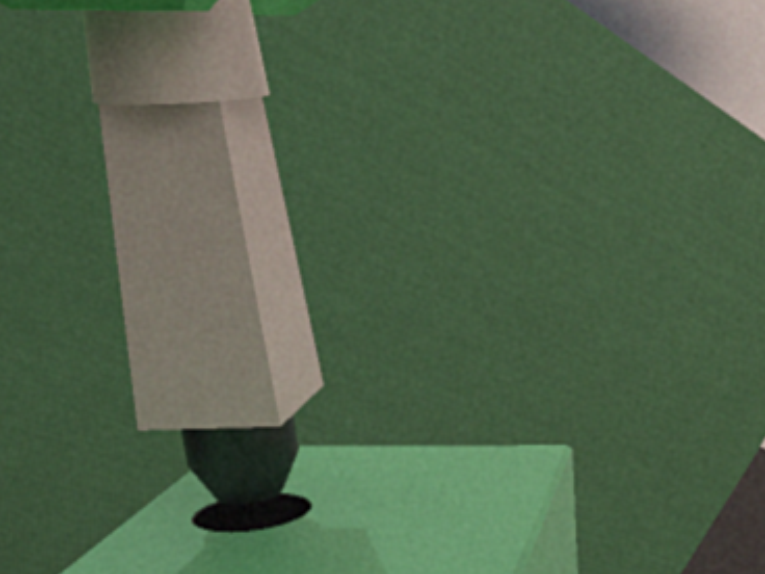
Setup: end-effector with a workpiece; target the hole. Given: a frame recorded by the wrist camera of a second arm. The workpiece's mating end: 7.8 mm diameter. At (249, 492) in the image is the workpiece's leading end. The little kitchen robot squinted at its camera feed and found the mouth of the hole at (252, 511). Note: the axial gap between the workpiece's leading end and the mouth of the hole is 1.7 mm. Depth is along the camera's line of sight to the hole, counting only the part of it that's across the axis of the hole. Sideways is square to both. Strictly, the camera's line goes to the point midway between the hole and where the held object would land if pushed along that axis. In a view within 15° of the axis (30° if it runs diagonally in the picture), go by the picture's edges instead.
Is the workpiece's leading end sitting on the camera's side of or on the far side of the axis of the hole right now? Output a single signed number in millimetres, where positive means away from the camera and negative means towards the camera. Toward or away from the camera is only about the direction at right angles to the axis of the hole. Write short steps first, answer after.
Tip at (249, 492), hole at (252, 511)
Gap along the axis ≈ 1.7 mm
Pushed straight in, it lands at (252, 512)
Its miss has a component of 0.6 px towards the camera
Scale that way ≈ 4.38 px/mm
Offset = 0.6 / 4.38 = 0.1 mm
So: -0.1
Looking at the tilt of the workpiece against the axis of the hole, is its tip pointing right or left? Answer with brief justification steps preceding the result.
Tip at (249, 492)
30 mm back along its center line: (181, 84)
If it were straight, that would be at (200, 83)
The difference has a component of 18.9 px left
At about 16.05 px/mm, that's 18.9 / 16.05 = 1.2 mm
Its rear end leans asin(1.2 / 30) = 2° that way, so its tip points right
So: Right
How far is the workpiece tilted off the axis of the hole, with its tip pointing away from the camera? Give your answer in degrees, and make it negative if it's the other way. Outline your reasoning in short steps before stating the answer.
If it were straight, the workpiece would be seen about 71° from end-on
It's seen about 70° from end-on
Its rear end leans 71 - 70 = 1° towards the camera, so its tip points away from the camera
So: 1
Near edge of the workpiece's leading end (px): (251, 503)
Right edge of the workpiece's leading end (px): (284, 486)
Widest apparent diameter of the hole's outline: 118 px
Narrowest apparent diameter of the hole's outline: 36 px
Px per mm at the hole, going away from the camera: 4.4
